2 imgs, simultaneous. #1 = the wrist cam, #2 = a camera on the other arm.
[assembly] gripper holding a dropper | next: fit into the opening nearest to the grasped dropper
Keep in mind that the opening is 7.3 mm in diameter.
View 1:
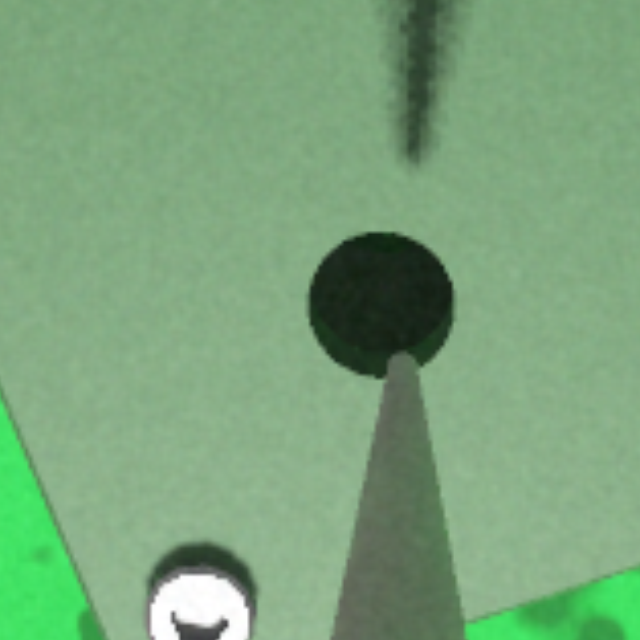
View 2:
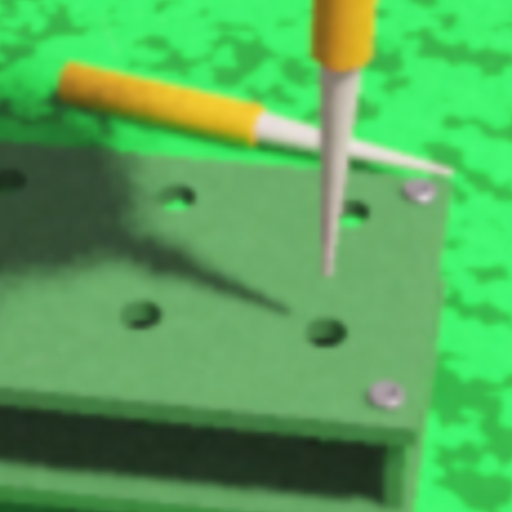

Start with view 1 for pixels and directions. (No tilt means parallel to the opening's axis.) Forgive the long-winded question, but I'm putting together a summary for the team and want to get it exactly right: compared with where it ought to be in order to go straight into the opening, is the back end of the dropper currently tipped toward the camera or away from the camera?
Away
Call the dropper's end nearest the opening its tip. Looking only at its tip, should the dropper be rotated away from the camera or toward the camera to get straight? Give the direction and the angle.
Away from the camera, 3°
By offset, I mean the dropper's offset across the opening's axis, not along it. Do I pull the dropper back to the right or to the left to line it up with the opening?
left
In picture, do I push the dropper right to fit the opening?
No
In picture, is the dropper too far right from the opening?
Yes
